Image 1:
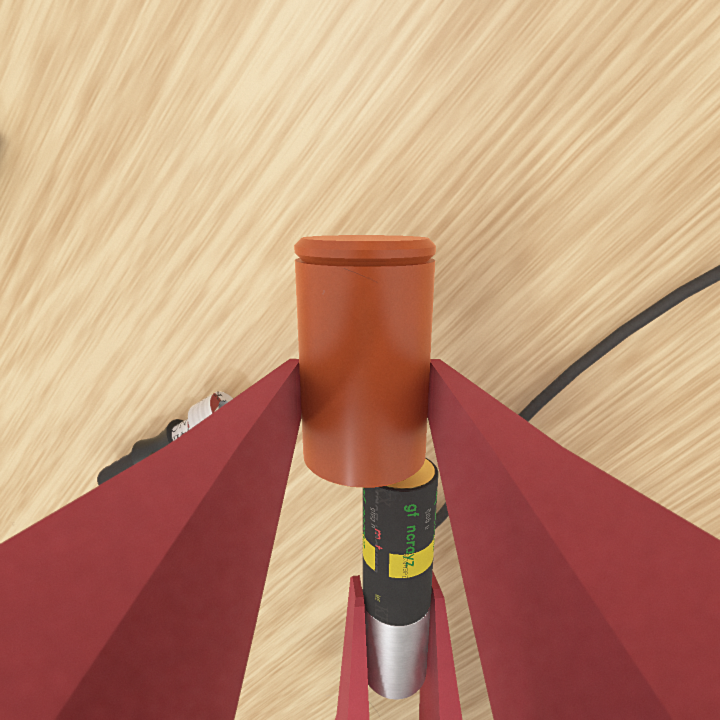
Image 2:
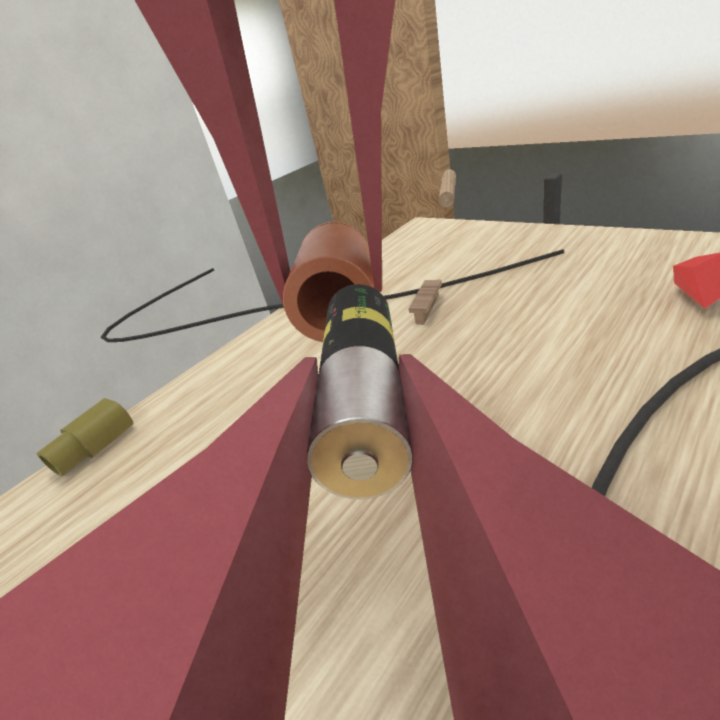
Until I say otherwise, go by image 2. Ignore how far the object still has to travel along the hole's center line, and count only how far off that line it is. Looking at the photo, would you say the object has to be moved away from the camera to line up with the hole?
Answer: No
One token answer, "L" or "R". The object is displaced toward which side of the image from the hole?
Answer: R
